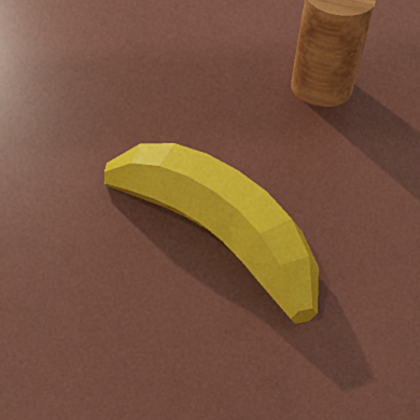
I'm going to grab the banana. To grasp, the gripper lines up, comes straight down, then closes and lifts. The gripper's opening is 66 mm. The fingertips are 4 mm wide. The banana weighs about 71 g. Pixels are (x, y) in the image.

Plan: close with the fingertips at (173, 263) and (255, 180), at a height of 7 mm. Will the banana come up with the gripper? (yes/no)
yes
